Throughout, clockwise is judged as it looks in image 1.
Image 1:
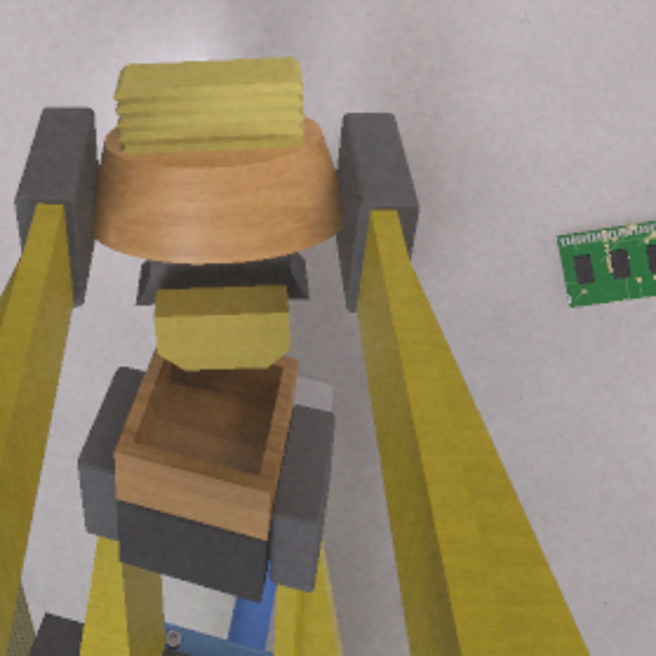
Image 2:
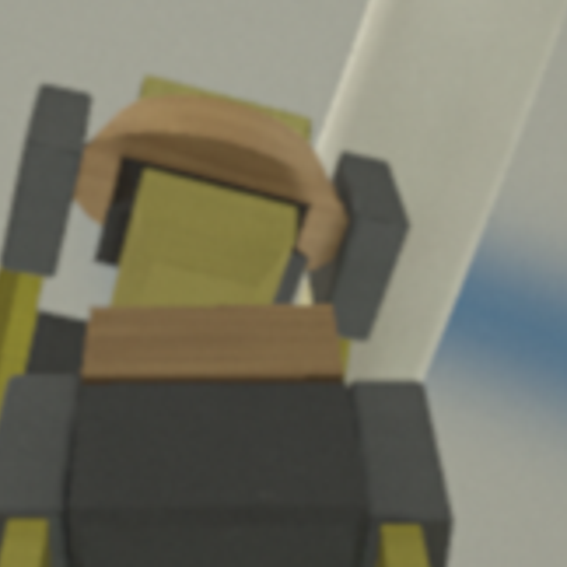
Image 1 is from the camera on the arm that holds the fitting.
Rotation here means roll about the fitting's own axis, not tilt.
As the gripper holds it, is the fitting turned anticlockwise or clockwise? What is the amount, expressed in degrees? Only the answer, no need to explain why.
0.1° clockwise
